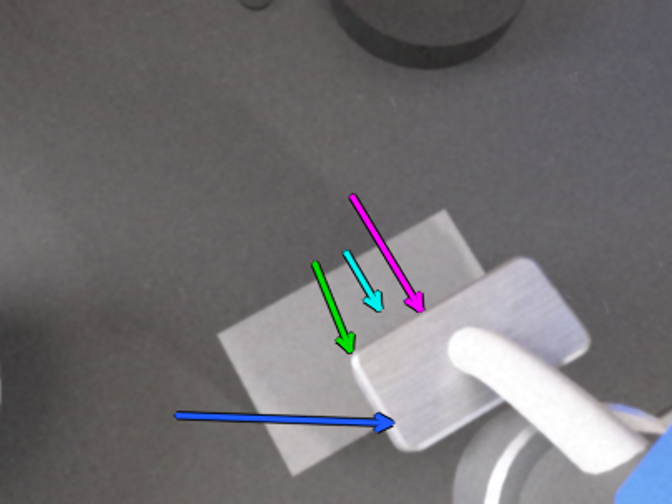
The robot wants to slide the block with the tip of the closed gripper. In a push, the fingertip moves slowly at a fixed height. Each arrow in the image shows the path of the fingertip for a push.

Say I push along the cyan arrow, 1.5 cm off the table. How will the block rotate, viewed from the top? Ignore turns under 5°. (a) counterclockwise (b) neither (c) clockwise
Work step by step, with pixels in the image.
The push goes from (346, 252) to (378, 308).
In the image, it goes mostly down.
The center of mass is at (360, 346). Projected to the push's height, it's at (354, 351).
The push's line passes right of the center of mass.
Pushing down, right of the center of mass, turns it clockwise.
Answer: c
